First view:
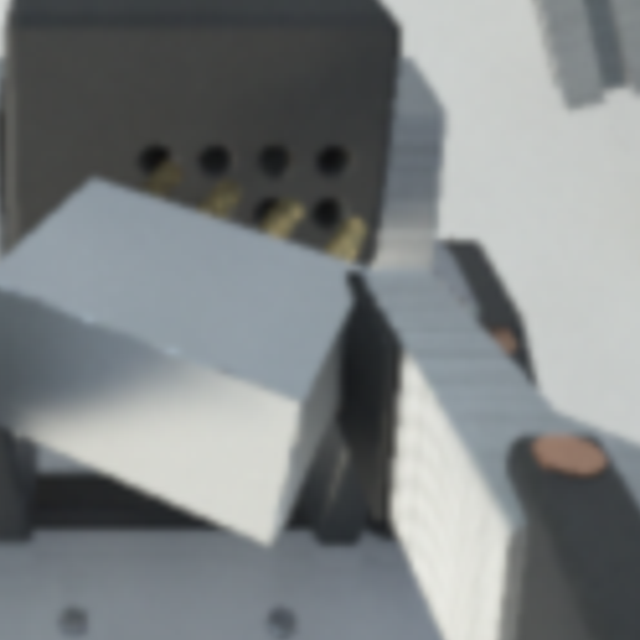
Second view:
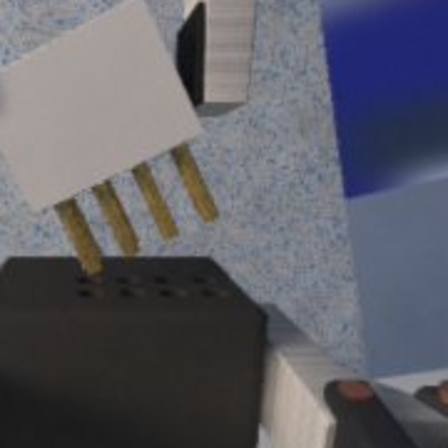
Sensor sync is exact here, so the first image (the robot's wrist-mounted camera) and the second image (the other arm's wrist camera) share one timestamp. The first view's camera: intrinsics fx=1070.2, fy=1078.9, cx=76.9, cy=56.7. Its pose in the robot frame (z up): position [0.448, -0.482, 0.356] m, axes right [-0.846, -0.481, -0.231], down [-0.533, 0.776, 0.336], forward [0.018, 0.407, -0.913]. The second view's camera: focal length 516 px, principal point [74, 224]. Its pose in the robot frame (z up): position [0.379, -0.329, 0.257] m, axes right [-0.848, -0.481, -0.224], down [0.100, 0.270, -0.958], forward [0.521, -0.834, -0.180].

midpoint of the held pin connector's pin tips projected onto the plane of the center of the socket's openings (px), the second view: [149, 287]
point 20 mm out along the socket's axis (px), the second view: [152, 187]
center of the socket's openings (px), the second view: [149, 286]

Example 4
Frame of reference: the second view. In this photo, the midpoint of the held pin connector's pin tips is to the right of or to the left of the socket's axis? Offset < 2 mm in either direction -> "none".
none

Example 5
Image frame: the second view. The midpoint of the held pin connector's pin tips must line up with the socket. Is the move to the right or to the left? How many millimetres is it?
0.0 mm
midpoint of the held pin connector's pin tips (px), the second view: [150, 239]
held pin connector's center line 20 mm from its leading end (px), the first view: [198, 304]
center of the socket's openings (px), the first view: [244, 187]
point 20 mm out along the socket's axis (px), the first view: [267, 268]

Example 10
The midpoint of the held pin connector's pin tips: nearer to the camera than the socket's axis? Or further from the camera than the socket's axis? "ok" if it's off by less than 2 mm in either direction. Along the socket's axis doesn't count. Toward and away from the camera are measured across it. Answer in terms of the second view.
ok
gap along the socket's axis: 9.7 mm

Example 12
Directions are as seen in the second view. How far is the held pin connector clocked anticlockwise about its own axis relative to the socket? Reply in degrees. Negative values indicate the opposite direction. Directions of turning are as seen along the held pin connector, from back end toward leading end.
-5
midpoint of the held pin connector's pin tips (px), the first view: [254, 227]
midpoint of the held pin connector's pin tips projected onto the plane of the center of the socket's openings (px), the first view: [244, 190]
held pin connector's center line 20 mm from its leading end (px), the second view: [106, 147]
